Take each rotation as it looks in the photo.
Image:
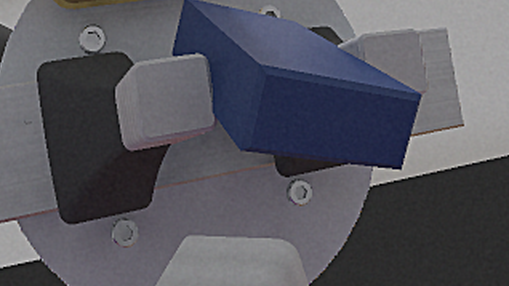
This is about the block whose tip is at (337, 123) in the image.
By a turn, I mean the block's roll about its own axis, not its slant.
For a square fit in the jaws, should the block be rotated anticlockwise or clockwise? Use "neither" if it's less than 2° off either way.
anticlockwise

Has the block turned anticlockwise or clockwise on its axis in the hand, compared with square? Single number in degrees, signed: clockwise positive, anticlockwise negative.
16
